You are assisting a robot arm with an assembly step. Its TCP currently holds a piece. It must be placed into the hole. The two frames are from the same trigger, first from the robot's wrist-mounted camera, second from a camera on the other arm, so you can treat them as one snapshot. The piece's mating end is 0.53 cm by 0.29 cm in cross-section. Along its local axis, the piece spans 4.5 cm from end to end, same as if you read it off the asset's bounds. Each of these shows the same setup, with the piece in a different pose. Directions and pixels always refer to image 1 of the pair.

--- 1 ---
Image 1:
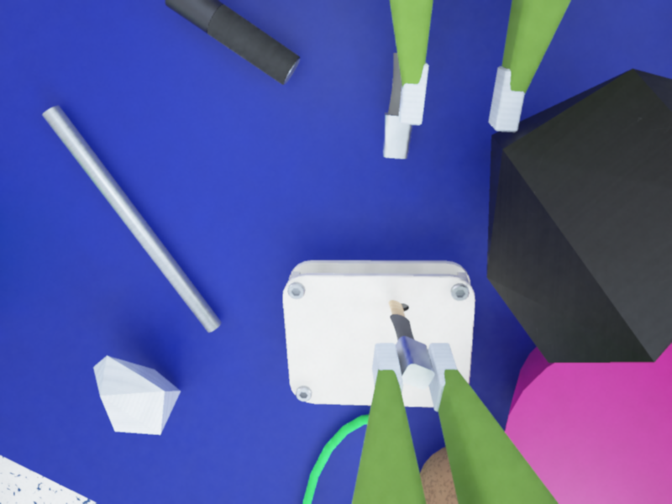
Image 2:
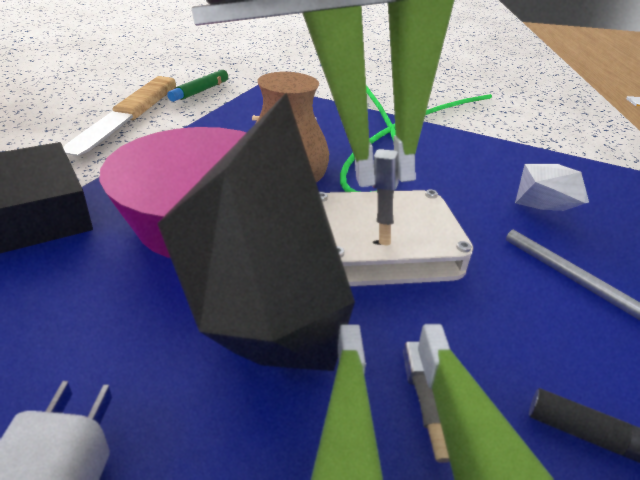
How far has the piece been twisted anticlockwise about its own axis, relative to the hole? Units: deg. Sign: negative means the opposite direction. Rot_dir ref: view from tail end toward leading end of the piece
-27.2
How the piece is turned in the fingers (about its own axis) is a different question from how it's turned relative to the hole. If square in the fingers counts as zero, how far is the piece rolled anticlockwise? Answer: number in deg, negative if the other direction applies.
-23.2
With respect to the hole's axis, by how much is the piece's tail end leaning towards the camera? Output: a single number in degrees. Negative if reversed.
+0.1
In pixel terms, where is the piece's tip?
(394, 304)
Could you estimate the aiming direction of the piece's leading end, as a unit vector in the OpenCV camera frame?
[-0.04, -0.37, 0.93]

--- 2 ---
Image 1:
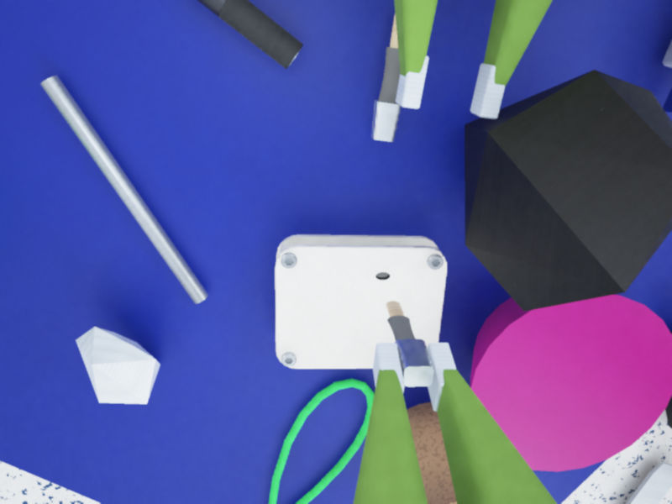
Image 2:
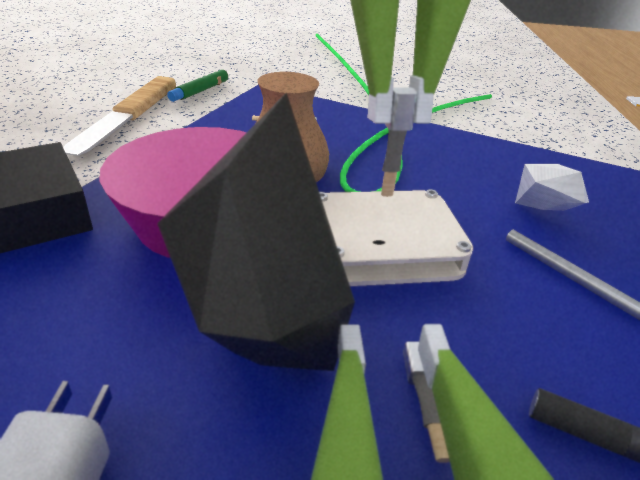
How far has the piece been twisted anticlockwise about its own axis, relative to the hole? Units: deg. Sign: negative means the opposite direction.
0.0
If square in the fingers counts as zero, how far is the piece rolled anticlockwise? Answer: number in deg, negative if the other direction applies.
0.0
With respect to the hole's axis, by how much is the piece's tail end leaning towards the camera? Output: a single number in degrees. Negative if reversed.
0.0
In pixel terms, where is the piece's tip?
(392, 304)
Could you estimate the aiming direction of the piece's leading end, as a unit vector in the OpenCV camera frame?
[-0.06, -0.36, 0.93]
